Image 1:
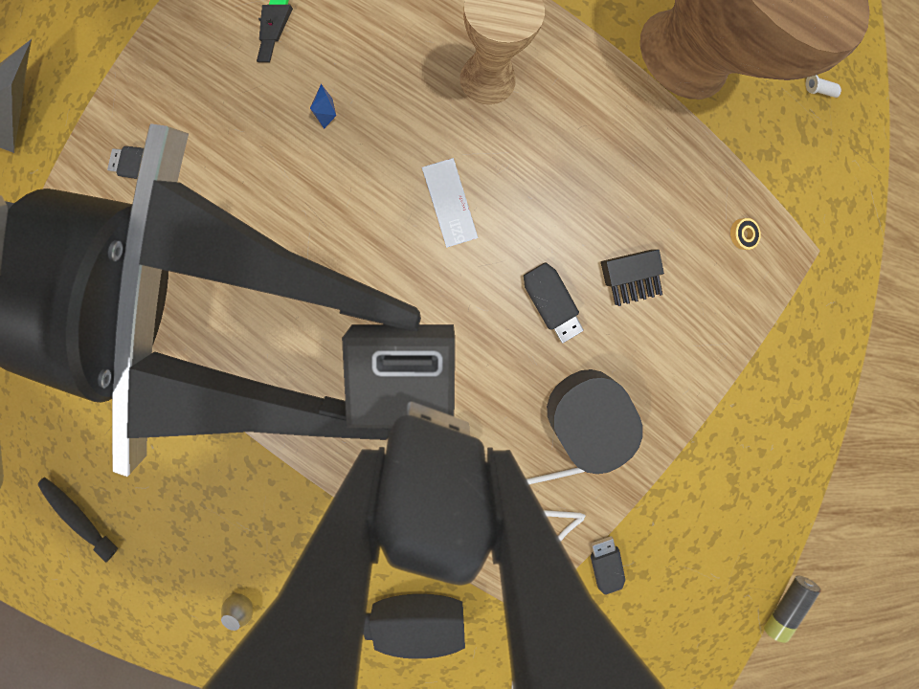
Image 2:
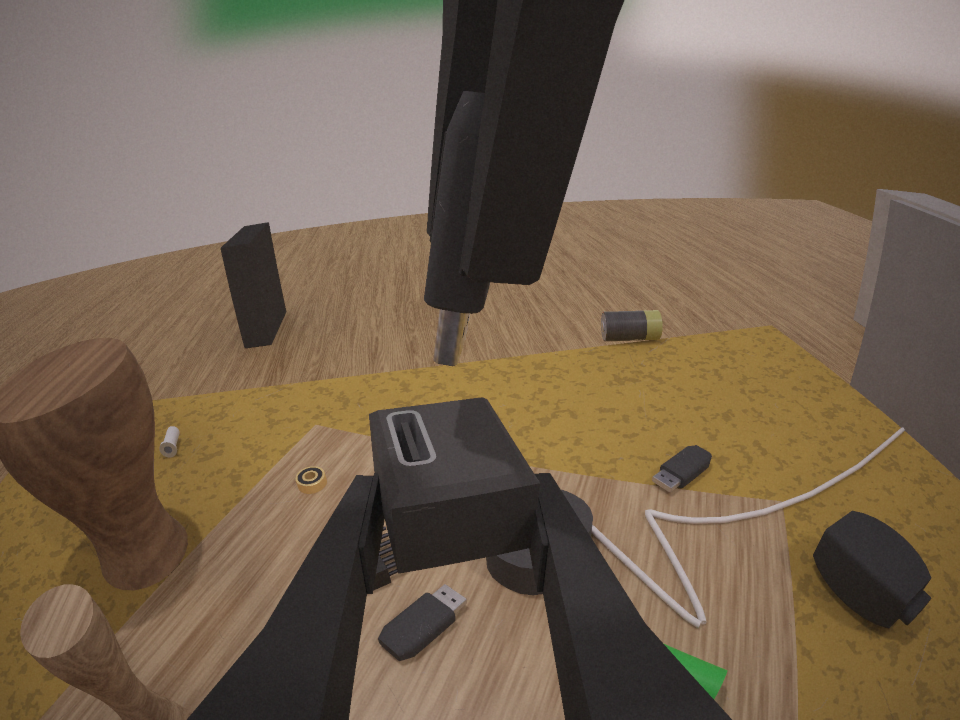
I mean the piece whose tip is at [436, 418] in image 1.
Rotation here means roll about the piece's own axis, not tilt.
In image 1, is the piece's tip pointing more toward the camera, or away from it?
Away
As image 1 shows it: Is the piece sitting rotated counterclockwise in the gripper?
No
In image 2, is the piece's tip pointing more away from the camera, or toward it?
Away
